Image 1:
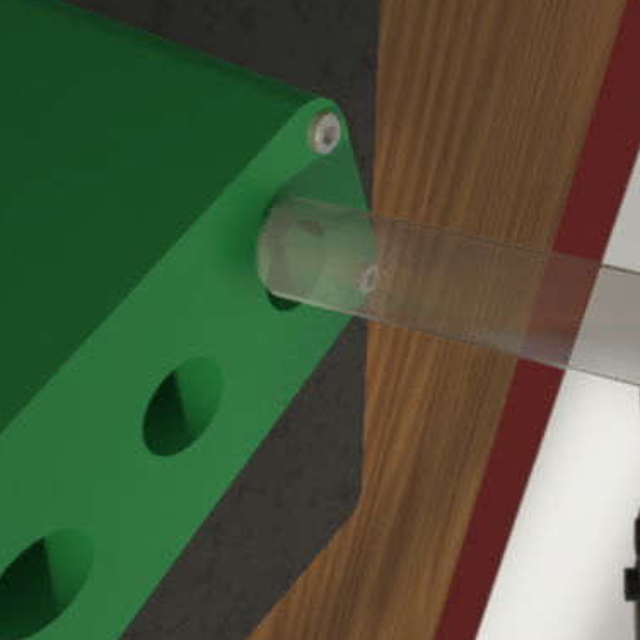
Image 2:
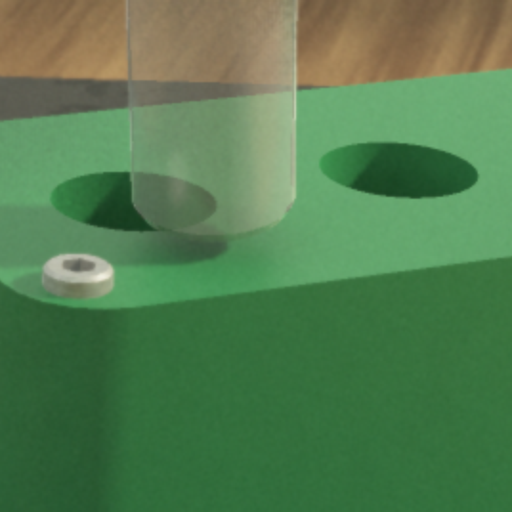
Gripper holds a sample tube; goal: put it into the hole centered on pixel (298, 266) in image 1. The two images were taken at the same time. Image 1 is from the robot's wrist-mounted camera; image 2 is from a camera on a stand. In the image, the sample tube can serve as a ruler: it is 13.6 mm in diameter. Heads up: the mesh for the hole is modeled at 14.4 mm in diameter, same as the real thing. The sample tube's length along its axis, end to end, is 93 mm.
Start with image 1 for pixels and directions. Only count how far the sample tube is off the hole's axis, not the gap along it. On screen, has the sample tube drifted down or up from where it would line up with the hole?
Up
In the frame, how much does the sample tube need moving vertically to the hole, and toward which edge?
2 mm, toward the bottom edge
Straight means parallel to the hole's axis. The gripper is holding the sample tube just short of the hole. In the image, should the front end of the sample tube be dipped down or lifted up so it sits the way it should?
up
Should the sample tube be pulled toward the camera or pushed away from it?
pushed
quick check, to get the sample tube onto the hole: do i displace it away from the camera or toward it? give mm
away from the camera, 10 mm
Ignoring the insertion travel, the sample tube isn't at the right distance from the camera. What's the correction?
Move it farther from the camera.
